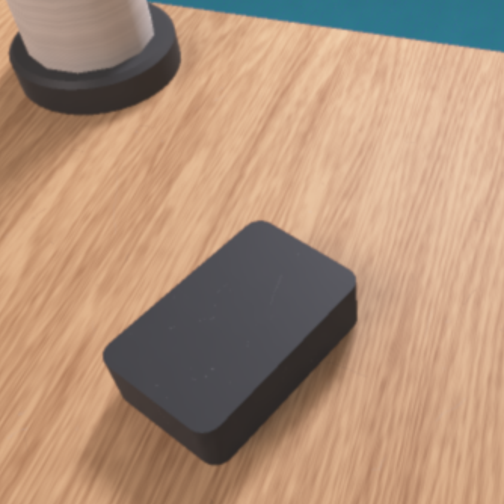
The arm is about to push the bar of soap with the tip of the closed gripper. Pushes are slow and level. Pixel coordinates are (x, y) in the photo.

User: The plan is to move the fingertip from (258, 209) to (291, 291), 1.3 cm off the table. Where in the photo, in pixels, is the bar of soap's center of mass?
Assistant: (239, 334)

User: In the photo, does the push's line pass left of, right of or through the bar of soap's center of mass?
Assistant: Right of it

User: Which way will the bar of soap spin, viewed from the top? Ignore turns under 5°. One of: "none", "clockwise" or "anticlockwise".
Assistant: clockwise
